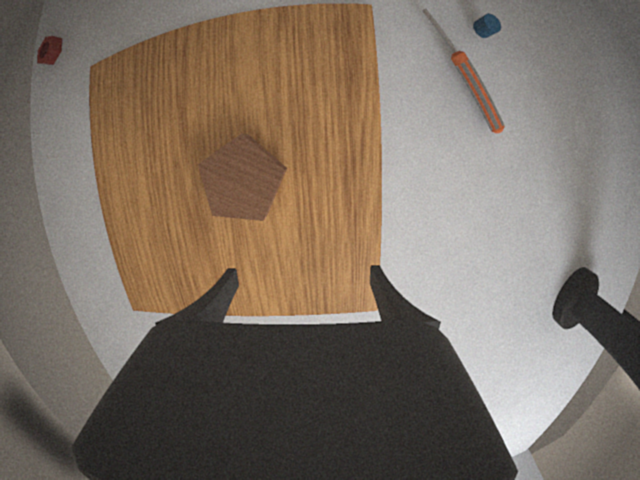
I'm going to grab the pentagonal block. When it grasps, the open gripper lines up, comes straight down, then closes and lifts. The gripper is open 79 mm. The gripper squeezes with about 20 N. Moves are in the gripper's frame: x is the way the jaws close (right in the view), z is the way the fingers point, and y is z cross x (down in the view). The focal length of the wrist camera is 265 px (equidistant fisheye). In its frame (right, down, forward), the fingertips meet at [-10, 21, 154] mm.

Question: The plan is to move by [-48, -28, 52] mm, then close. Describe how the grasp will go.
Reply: It's held firmly, and lifts cleanly.

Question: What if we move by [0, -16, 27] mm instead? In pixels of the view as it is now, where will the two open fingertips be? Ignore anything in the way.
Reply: [245, 236] and [363, 233]

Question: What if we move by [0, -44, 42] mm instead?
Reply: [246, 191] and [360, 187]
